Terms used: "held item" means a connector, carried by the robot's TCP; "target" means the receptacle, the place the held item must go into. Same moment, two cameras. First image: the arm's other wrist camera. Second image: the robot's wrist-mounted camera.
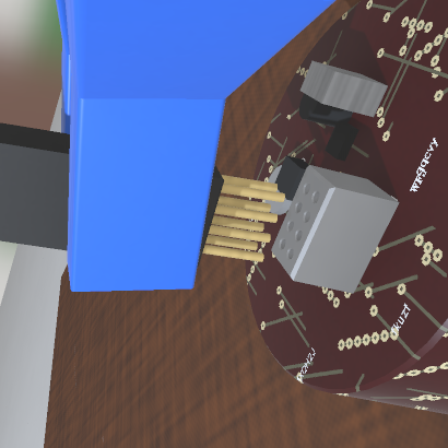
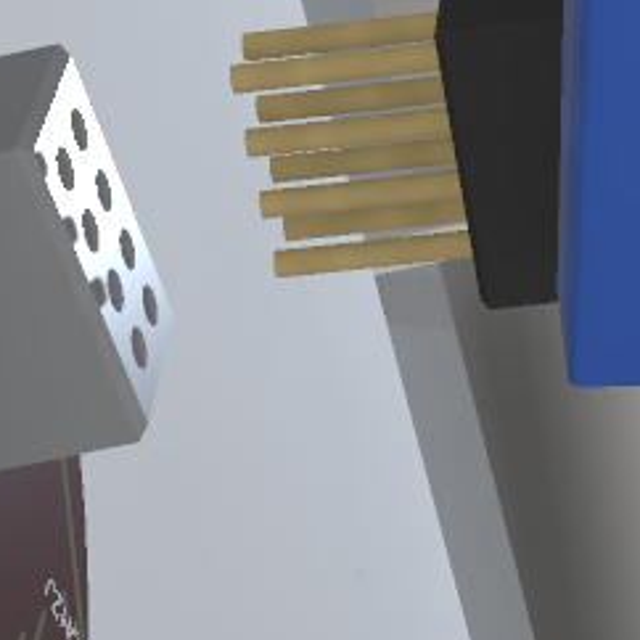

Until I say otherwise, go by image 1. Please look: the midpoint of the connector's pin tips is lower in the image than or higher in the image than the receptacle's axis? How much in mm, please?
1.0 mm lower
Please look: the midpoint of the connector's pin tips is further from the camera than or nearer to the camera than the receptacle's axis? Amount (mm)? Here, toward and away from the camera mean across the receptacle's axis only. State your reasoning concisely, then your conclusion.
Image 1: leading end at (268, 223), receptacle at (298, 221)
Image 2: leading end at (260, 156), receptacle at (109, 240)
Let g be the gap along the axis, d the offset away from image 1's camera, and s the offset downward in image 1
s ≈ 1.0 mm
In image 1 it looks 3.0 mm out along the axis: 0.88 g + 0.48 d = 3.0
In image 2 it looks -1.8 mm across the axis (down is positive): 0.78 d + 0.63 s = -1.8
Solving: g = 5.1 mm, d = -3.1 mm
=> 3.1 mm nearer
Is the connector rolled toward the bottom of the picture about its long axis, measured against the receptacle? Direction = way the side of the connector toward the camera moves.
Yes
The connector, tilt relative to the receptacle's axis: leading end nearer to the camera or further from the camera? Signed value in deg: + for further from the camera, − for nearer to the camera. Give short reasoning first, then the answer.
Leading end at (268, 223)
20 mm back along its center line: (94, 196)
If it were straight, that would be at (98, 184)
The difference has a component of 2.3 px further from the camera
At about 1.66 px/mm, that's 2.3 / 1.66 = 1.4 mm
Its back end leans asin(1.4 / 20) = 4° that way, so its leading end points nearer to the camera
=> -4
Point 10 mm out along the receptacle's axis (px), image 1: (220, 203)
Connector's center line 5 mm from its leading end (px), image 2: (397, 141)
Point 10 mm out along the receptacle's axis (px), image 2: (389, 182)
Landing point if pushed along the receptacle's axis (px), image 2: (123, 185)
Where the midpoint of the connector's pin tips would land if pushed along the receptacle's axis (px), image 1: (310, 232)
